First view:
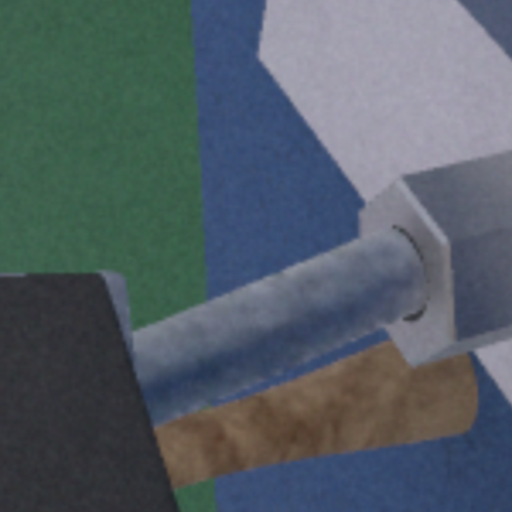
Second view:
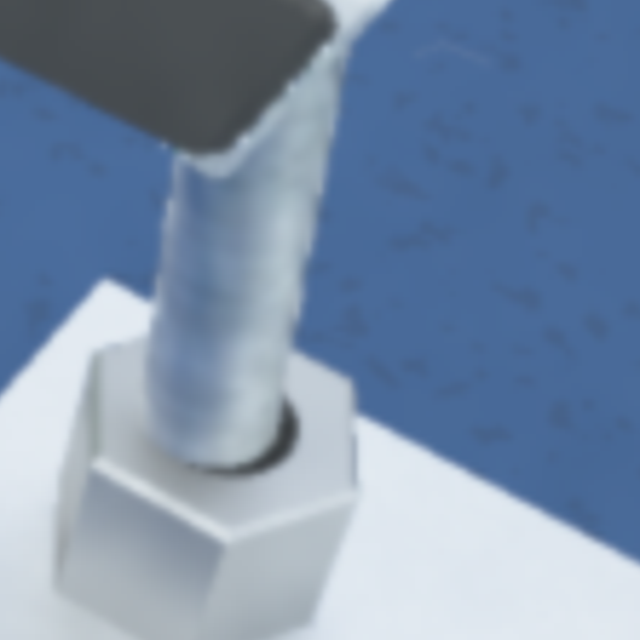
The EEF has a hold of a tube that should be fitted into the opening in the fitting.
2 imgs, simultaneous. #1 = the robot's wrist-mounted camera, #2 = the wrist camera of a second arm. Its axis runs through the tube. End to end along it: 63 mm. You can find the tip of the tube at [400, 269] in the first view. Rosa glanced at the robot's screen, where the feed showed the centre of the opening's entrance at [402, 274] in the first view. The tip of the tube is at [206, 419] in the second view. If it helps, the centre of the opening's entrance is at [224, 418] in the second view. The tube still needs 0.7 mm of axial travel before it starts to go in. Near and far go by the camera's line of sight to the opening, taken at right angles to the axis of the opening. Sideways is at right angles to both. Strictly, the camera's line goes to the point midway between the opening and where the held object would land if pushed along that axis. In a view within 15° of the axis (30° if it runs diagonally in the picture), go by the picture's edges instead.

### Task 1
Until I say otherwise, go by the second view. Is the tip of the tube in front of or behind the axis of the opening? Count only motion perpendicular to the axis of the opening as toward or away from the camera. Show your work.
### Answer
The second view: tip at [206, 419], opening at [224, 418]
The first view: tip at [400, 269], opening at [402, 274]
Let g be the gap along the axis, d the offset away from the second view's camera, and s the offset to the right in the second view
s ≈ -0.8 mm
In the second view it looks -0.3 mm out along the axis: 0.65 g + 0.76 d = -0.3
In the first view it looks -0.4 mm across the axis (down is positive): 0.84 d - 0.55 s = -0.4
Solving: g = 0.7 mm, d = -1.0 mm
Final answer: in front
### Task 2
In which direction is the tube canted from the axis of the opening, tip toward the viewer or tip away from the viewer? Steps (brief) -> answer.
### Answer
If it were straight, the tube would be seen about 41° from end-on
It's seen about 48° from end-on
Its tail end leans 48 - 41 = 7° away from the viewer, so its tip points toward the viewer
Final answer: toward
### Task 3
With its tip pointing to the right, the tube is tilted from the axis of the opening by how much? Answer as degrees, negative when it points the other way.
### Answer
5
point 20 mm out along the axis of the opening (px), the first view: [162, 332]
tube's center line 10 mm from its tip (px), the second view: [231, 272]
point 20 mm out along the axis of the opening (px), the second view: [308, 154]
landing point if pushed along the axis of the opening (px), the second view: [204, 427]
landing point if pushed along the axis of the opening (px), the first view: [408, 267]
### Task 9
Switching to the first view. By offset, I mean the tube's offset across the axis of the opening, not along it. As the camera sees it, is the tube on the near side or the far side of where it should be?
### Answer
the near side
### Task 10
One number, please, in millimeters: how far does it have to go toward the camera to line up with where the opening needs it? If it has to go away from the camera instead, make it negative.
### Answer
-1.2 mm
